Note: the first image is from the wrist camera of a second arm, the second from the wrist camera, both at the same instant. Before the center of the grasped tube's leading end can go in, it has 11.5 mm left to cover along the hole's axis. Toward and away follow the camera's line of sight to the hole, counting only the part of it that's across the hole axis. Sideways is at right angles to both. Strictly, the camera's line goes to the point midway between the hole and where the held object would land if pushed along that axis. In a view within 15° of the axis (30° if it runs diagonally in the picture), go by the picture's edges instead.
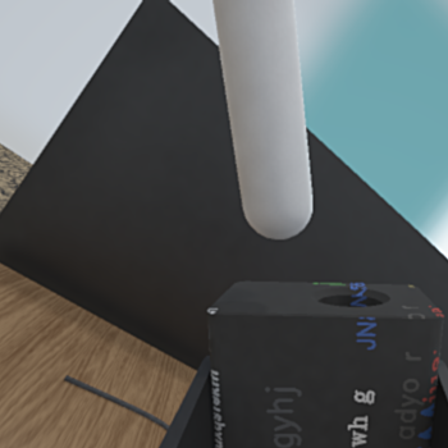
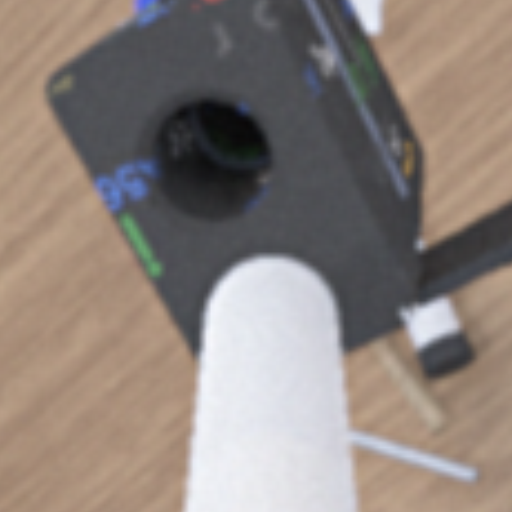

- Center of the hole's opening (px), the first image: (350, 296)
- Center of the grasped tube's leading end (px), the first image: (282, 238)
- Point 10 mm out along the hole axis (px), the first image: (352, 246)
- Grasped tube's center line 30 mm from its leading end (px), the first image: (260, 57)
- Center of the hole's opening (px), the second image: (209, 164)
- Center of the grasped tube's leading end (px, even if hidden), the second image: (271, 299)
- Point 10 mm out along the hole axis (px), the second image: (194, 187)
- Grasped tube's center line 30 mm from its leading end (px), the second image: (271, 433)
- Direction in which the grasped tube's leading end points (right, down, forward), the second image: [0.00, -0.49, 0.87]
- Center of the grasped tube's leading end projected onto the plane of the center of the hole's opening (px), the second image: (283, 266)
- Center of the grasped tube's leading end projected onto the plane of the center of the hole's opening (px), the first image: (282, 297)
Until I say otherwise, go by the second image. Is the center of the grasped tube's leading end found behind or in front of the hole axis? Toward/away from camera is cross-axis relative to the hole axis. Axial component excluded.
Behind
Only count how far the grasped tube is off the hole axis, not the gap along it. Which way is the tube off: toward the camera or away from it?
Away from the camera, 6.6 mm.
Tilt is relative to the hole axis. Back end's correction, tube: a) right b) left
b
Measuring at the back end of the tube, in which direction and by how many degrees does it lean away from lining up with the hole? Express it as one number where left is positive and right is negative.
-7.1°
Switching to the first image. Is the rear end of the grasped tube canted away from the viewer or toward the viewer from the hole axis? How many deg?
Toward, 3.7°
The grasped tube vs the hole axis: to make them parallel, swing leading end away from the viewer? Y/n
No
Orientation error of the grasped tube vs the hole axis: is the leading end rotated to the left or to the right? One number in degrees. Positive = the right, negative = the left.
6.1
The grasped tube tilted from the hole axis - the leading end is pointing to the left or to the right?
Right
